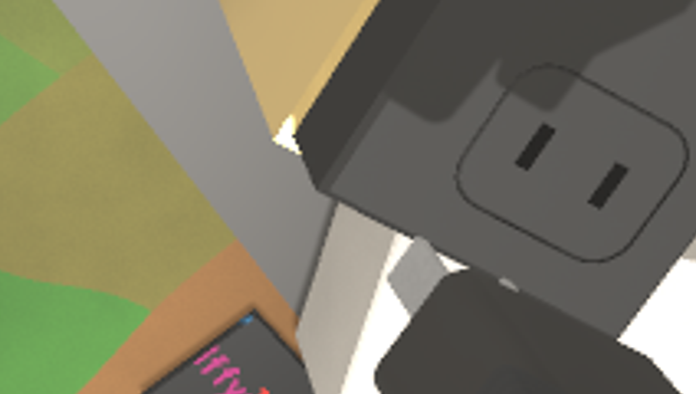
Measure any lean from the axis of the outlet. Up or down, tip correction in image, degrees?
Down 4°
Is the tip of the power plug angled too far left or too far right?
Too far left
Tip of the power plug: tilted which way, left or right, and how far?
7° to the left
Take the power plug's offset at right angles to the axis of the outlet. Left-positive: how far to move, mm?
-29.5 mm
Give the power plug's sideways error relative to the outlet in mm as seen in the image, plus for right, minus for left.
-29.5 mm
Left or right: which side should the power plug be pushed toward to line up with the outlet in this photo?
right
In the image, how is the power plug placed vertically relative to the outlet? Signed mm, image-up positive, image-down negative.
+5.3 mm
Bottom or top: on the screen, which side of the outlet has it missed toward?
top
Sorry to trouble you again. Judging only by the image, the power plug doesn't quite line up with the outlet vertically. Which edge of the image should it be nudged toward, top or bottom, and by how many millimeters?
Bottom, 5.3 mm
